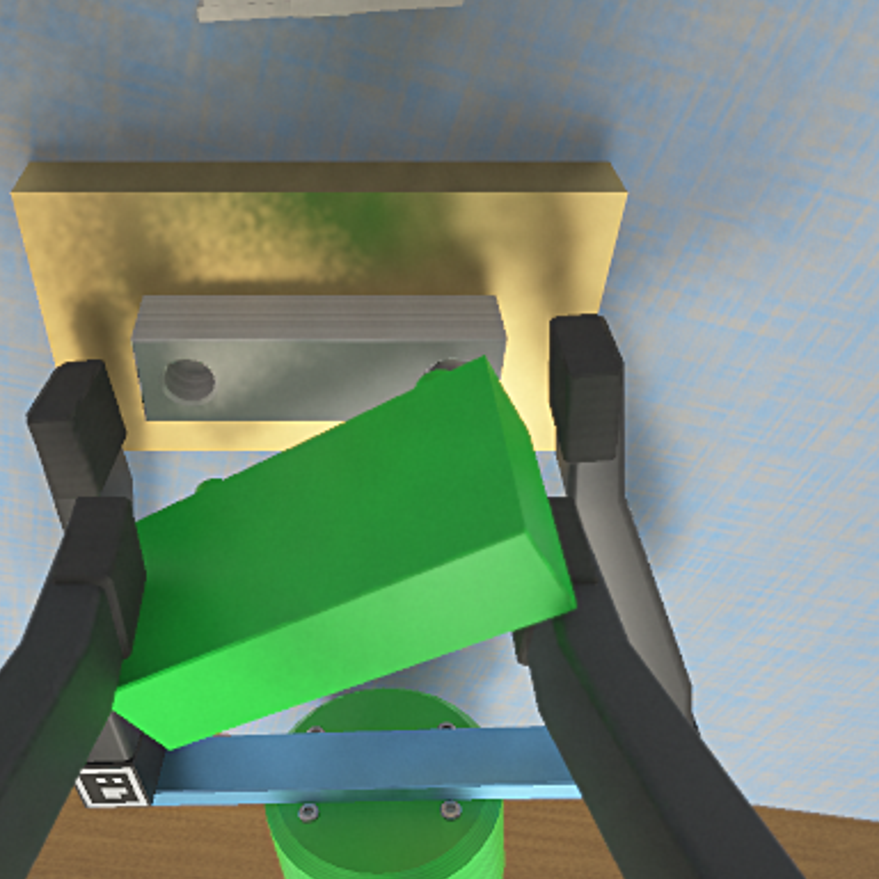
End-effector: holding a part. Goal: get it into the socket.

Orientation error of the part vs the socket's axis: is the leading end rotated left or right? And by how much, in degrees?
0°
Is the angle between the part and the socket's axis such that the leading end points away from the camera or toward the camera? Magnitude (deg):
0°
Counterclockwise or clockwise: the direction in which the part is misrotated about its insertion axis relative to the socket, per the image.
counterclockwise
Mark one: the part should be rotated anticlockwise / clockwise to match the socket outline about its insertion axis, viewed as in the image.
clockwise
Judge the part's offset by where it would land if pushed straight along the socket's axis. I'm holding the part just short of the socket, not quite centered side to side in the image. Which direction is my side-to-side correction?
Leftward.
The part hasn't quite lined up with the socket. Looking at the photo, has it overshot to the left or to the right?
It has overshot to the right.
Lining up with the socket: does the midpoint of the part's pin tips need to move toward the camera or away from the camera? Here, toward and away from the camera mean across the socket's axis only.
toward
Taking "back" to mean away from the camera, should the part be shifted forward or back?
forward
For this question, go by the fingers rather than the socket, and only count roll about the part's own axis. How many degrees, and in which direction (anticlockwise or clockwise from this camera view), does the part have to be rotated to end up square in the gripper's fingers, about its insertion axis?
32°, clockwise
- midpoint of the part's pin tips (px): (322, 444)
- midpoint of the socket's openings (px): (319, 383)
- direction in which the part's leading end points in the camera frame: [0.00, -0.69, 0.73]
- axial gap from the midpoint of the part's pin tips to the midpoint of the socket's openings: 7 mm
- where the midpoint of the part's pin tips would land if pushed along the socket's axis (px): (322, 420)
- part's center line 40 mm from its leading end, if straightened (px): (322, 616)
